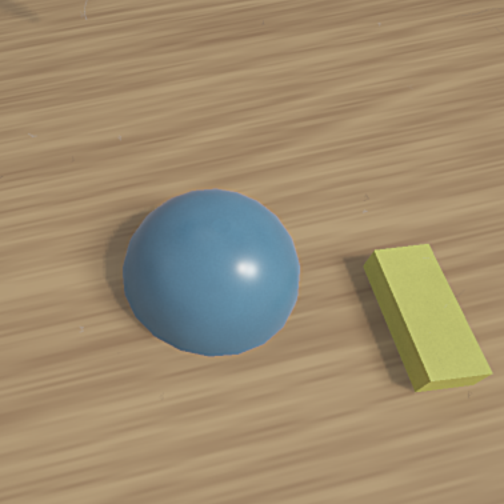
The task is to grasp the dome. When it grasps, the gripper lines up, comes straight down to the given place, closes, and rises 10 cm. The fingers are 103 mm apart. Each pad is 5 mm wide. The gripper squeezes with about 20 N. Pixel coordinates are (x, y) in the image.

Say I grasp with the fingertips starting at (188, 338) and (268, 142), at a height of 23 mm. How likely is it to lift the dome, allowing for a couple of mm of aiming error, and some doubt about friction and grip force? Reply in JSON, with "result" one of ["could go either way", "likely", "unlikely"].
{"result": "unlikely"}
